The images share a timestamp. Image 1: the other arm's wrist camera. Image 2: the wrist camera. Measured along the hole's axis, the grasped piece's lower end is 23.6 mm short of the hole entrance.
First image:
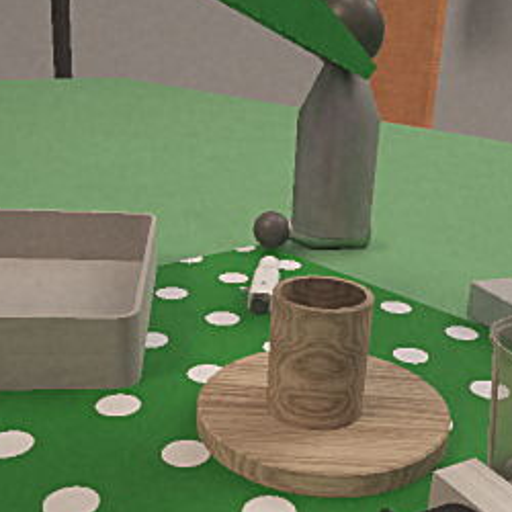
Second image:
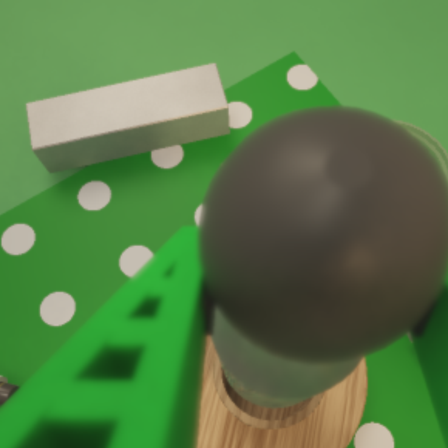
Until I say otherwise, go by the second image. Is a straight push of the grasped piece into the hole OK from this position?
Yes. It's lined up and straight, so guide it straight in.
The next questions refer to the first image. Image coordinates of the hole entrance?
(323, 292)
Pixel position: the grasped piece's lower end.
(330, 228)
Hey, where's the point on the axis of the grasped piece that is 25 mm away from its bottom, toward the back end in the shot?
(336, 157)
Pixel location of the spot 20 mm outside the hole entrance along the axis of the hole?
(327, 239)
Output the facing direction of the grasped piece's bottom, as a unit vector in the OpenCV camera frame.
[-0.08, 0.94, 0.34]
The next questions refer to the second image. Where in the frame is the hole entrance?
(270, 369)
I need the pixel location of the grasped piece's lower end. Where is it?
(273, 354)
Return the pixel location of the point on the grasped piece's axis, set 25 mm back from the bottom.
(282, 332)
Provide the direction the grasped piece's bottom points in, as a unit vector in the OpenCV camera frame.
[0.02, 0.25, 0.97]
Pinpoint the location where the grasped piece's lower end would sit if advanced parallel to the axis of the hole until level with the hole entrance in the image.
(268, 367)
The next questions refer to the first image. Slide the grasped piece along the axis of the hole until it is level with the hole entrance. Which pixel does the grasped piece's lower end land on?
(325, 292)
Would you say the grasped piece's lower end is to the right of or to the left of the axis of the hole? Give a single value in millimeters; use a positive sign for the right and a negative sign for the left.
0.6
